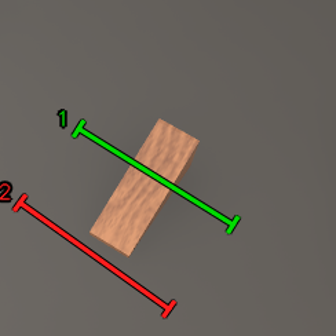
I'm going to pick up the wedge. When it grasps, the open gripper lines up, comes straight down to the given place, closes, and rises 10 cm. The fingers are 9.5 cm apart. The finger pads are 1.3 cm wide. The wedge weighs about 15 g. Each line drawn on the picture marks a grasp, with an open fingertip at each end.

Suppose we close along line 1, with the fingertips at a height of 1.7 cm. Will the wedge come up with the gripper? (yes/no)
yes
